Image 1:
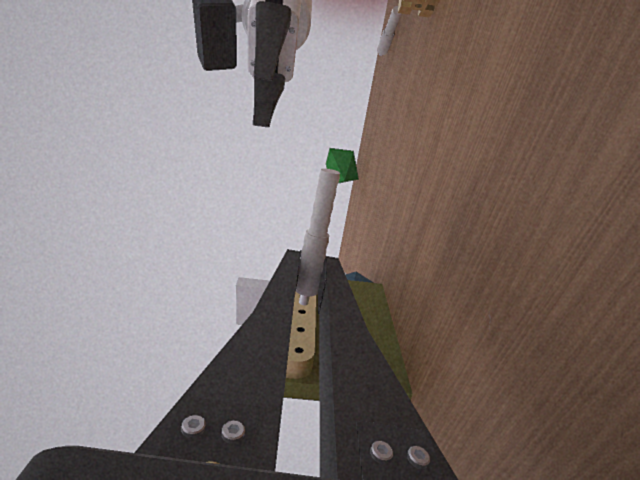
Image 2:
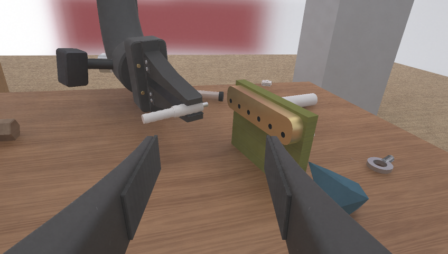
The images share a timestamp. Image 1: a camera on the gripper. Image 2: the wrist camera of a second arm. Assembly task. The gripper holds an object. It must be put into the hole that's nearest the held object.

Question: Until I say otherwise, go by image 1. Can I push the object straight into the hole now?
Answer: No. Swing the object's tail end 4 degrees to the left and 3 degrees toward the viewer, pivoting on its tip. Move the object 0.7 mm to the right and 1.2 mm toward the viewer. Then guide it straight in.
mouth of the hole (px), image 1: (299, 350)
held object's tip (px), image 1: (303, 302)
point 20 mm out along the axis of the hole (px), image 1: (303, 317)
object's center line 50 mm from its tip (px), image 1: (324, 201)
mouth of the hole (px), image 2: (230, 100)
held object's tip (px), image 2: (207, 104)
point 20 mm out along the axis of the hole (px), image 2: (213, 103)
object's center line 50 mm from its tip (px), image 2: (157, 115)
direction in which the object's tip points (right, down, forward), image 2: [0.85, -0.25, 0.46]
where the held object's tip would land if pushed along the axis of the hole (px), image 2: (231, 100)
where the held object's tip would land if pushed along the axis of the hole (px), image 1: (297, 348)
